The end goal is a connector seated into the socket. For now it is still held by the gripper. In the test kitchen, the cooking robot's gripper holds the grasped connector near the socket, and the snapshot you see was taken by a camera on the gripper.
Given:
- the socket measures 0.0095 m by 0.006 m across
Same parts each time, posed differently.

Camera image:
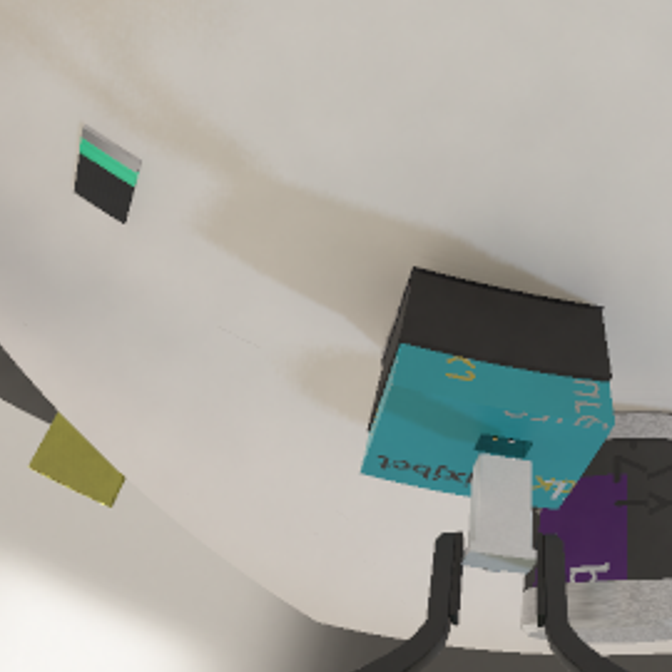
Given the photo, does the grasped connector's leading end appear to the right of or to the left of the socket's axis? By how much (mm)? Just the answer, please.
Left, 0.1 mm

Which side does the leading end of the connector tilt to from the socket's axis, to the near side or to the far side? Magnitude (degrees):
0 degrees

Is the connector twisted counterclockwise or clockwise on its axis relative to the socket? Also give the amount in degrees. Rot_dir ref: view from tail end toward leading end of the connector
0 degrees

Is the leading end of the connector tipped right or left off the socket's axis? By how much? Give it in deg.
0 degrees
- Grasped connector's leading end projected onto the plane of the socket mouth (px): (502, 446)

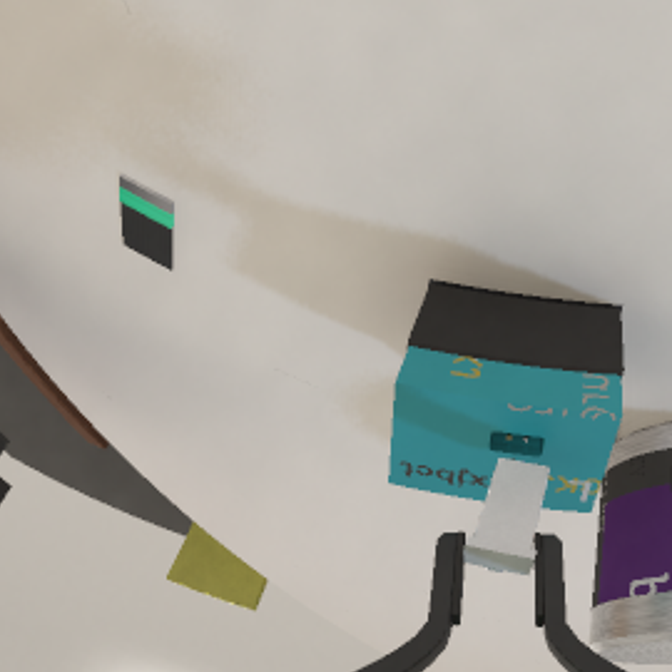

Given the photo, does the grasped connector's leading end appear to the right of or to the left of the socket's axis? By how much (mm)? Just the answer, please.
Right, 1.6 mm

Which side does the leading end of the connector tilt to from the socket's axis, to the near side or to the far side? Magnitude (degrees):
0 degrees

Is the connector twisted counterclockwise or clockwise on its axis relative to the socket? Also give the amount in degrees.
Clockwise, 1 degree

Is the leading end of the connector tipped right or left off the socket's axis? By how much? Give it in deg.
Right, 5 degrees
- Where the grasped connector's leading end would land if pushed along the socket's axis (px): (524, 453)

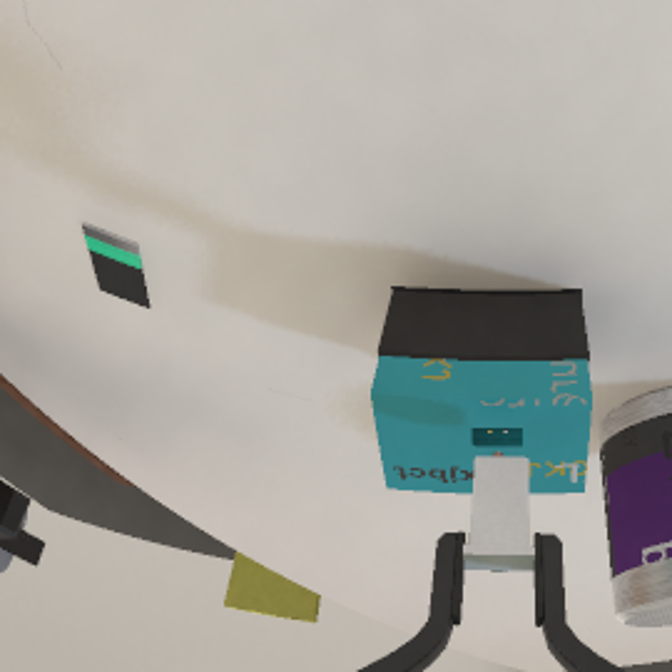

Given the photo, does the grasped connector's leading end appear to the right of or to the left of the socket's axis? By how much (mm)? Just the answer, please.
Right, 0.8 mm

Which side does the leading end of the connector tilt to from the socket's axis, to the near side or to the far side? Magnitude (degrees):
Near side, 2 degrees

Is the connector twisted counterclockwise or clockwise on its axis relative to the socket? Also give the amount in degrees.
0 degrees

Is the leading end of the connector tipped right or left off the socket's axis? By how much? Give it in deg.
Right, 1 degree
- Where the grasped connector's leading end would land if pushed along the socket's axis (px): (502, 431)

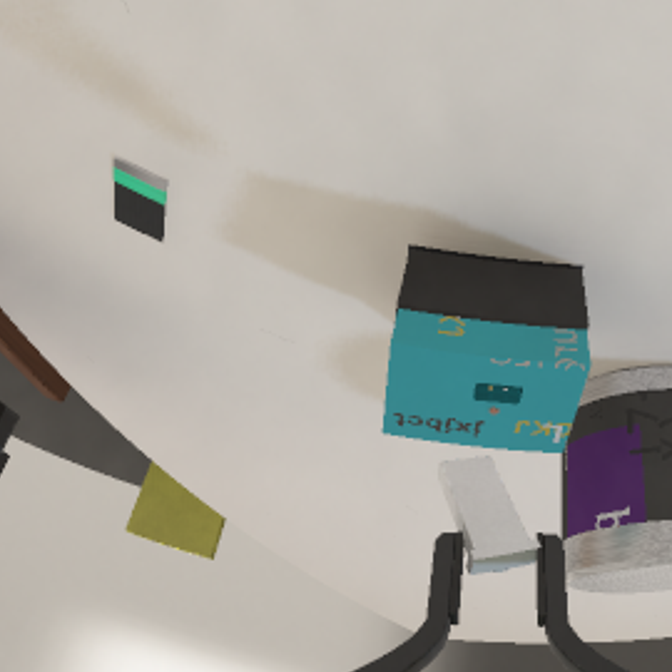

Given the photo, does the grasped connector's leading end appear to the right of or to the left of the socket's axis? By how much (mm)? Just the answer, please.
Left, 5.4 mm

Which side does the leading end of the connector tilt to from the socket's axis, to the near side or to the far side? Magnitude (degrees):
Near side, 1 degree

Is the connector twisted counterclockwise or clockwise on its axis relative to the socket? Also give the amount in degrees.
Clockwise, 1 degree

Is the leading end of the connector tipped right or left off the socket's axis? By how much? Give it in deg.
Left, 20 degrees
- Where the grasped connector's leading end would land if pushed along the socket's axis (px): (471, 375)

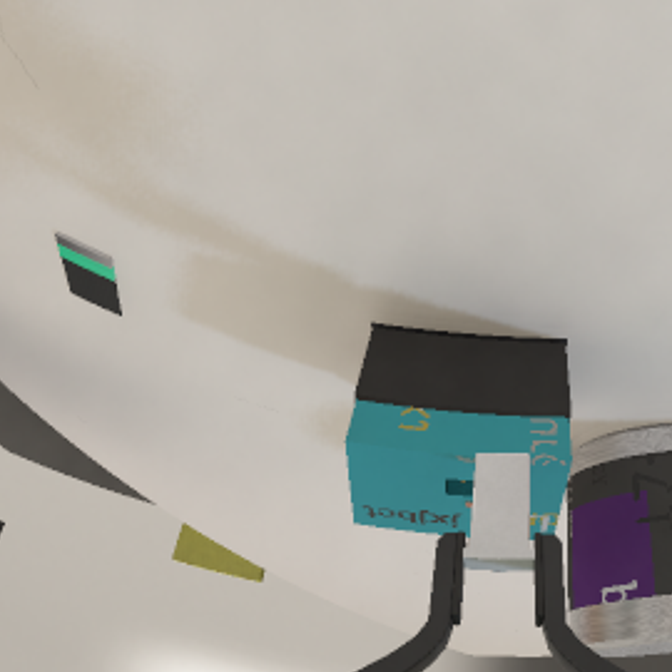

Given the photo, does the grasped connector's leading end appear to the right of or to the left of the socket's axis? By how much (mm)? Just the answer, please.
Right, 5.2 mm

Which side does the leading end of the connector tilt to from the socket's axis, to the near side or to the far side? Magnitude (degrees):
Near side, 7 degrees

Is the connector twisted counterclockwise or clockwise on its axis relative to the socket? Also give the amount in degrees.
Counterclockwise, 4 degrees

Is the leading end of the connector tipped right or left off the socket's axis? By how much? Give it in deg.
0 degrees
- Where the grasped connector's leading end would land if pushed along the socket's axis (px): (503, 457)

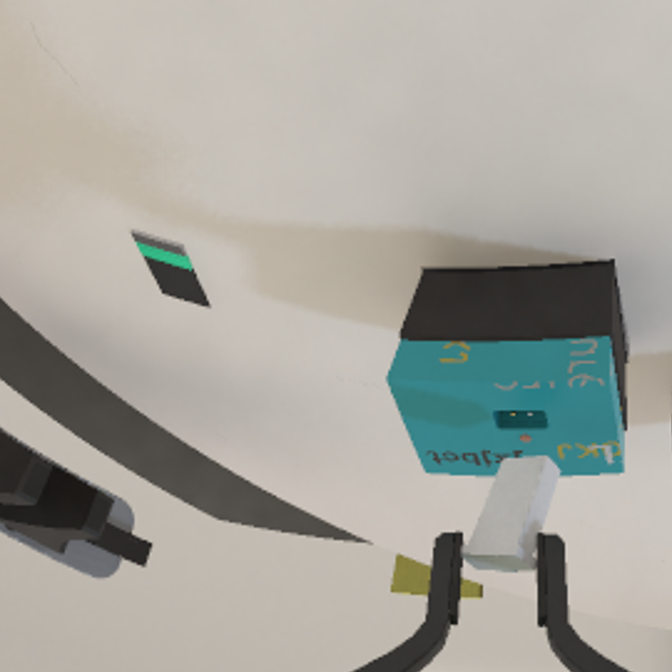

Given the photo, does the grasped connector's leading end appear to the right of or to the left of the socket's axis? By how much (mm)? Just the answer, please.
Right, 3.0 mm

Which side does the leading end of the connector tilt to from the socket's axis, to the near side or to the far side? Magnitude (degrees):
Near side, 3 degrees

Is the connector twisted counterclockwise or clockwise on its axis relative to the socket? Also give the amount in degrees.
Counterclockwise, 20 degrees

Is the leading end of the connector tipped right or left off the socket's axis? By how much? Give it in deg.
Right, 8 degrees
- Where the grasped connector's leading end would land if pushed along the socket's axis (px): (536, 429)

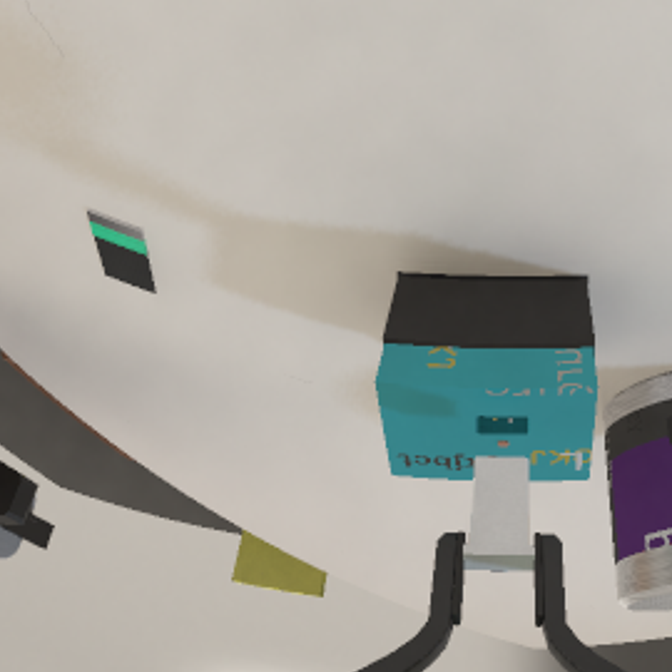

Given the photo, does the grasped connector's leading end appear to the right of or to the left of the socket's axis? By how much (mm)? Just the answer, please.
0.0 mm

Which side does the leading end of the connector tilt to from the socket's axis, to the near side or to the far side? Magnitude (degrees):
0 degrees

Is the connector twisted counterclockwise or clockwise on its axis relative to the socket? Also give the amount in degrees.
0 degrees

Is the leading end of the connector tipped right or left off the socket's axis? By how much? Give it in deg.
0 degrees
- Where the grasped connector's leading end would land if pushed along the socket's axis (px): (502, 425)

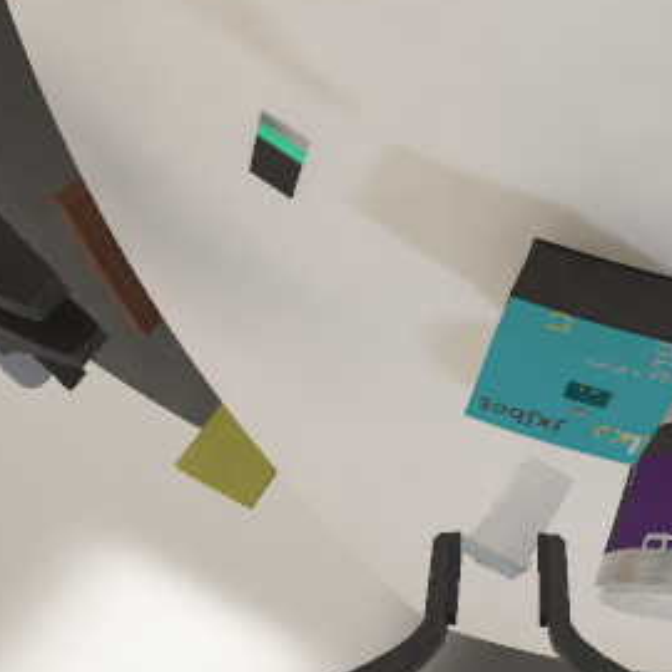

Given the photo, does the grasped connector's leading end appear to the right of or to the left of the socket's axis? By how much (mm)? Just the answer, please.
Left, 2.7 mm

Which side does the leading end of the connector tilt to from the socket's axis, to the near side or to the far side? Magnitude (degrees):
Far side, 1 degree

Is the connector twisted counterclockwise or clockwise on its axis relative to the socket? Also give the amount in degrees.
Clockwise, 12 degrees

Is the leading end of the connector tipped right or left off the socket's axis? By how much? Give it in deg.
Right, 10 degrees
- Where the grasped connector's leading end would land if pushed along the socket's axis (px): (577, 380)
